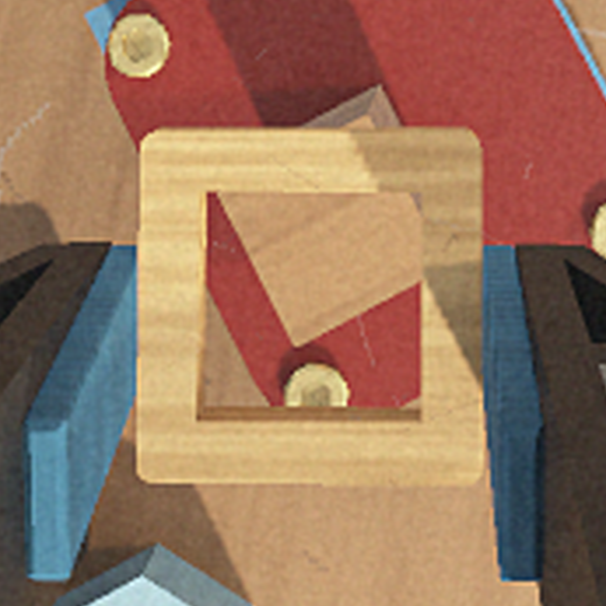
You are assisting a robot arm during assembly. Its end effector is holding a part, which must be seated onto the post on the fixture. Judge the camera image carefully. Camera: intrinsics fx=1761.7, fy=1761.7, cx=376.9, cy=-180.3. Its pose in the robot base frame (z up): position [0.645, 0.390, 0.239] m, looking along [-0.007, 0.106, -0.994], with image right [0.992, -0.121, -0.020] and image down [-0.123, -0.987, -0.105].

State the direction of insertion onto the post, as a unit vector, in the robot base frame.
[0.00, 0.00, -1.00]
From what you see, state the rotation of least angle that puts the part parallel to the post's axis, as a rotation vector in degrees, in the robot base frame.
[0, 0, 0]
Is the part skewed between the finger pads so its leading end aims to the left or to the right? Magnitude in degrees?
0°
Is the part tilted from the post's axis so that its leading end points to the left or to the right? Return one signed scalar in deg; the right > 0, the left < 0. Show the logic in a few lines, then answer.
Leading end at (313, 295)
10 mm back along its center line: (304, 322)
If it were straight, that would be at (304, 322)
The difference has a component of 0.0 px to the left
At about 16.8 px/mm, that's 0.0 / 16.8 = 0.0 mm
Its rear end leans asin(0.0 / 10) = 0° that way
So: 0
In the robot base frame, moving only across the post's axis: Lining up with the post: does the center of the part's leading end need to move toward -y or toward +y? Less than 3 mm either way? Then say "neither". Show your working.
Move to the right ≈ 0.0 mm, along [0.99, -0.12, 0.00]
Move toward the bottom of the picture ≈ -0.9 mm, along [-0.12, -0.99, 0.00]
y: 0.0 × -0.12 + -0.9 × -0.99 = 0.9 mm
So: neither
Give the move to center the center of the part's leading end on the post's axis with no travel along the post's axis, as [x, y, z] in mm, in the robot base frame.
[0.1, 0.9, 0.0]
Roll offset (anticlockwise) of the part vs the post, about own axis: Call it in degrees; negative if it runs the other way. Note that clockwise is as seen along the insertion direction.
-28
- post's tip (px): (331, 230)
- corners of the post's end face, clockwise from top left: (216, 193), (367, 113), (447, 266), (295, 348)
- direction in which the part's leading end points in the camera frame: [0.02, 0.10, 0.99]
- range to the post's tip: 14.5 cm
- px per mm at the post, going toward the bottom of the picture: 12.7
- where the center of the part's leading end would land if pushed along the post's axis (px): (331, 241)
